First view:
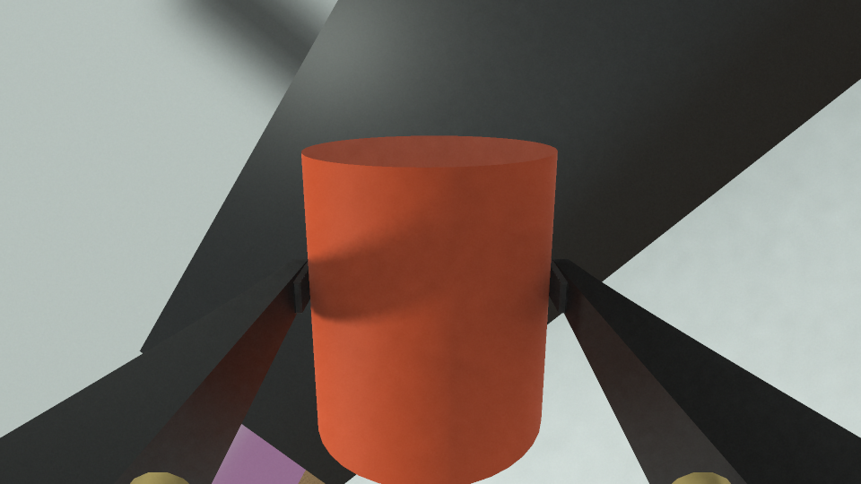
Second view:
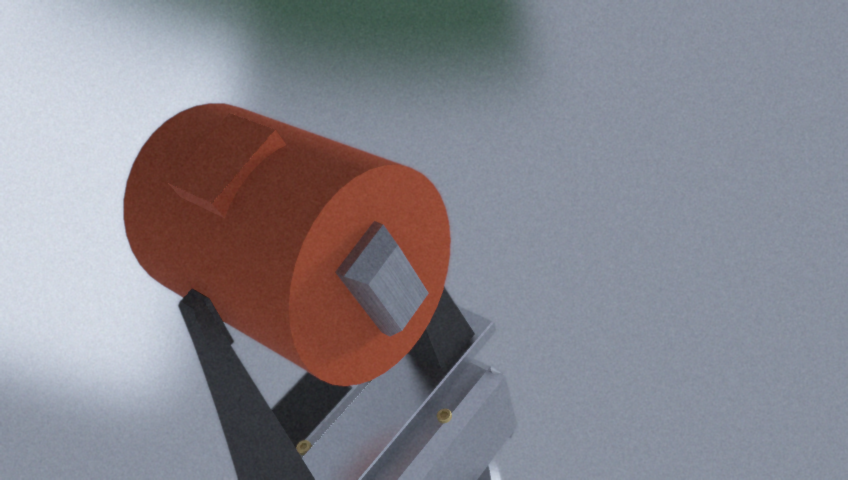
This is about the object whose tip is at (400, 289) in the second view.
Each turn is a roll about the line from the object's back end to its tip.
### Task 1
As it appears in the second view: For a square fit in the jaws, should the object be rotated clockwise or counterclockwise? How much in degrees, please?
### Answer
clockwise, 12 deg
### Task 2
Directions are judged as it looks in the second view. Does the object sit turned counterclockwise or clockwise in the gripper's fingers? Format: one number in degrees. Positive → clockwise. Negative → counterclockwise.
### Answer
-12
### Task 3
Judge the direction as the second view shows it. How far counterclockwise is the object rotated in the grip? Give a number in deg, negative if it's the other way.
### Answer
12
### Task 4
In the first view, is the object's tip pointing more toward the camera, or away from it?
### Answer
away
